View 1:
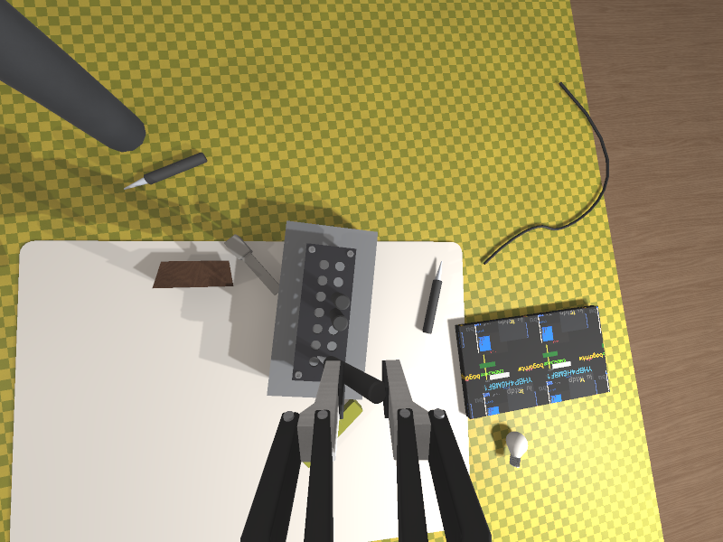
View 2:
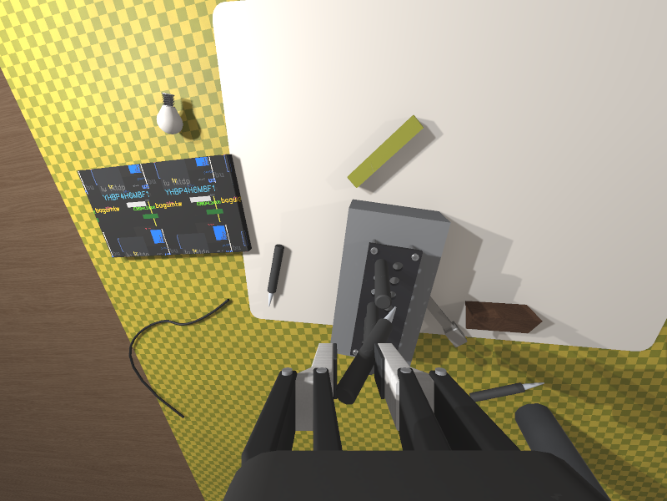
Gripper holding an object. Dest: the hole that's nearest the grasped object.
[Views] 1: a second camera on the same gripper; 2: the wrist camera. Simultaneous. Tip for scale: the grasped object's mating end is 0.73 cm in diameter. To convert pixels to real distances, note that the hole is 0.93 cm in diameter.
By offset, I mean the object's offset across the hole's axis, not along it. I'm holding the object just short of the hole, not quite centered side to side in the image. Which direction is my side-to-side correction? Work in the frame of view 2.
Rightward.
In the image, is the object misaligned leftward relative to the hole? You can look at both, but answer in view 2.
Yes
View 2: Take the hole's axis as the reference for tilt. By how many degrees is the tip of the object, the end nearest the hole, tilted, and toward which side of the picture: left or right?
20° to the right
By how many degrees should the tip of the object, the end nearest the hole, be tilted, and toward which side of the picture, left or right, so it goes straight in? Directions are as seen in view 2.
20° to the left
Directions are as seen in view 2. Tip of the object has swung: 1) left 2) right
2
